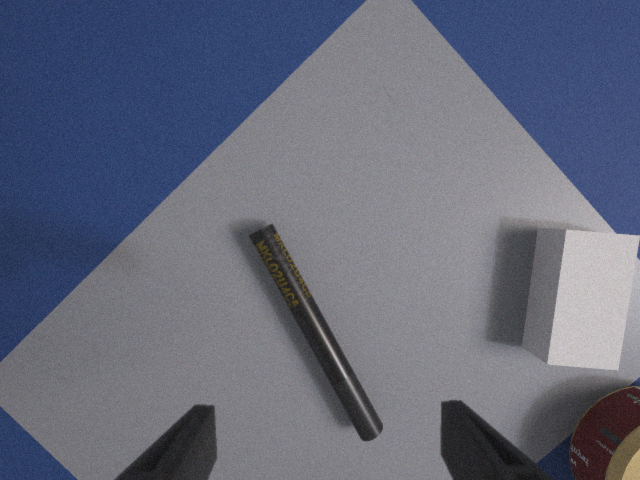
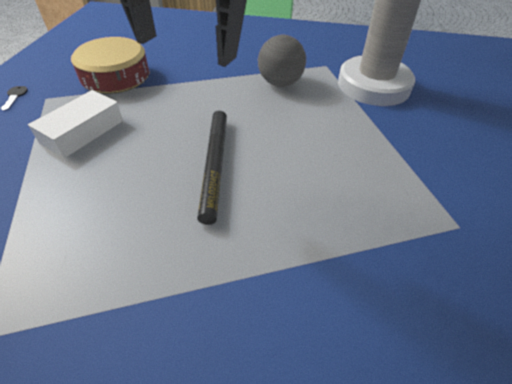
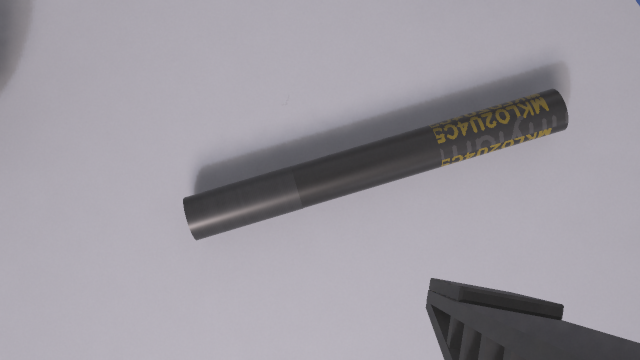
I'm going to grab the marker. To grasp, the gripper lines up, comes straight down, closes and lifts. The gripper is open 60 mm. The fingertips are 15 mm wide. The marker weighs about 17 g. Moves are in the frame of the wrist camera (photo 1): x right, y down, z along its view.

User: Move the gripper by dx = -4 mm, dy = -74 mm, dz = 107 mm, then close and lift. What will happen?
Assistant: The fingers miss it, and close on air.
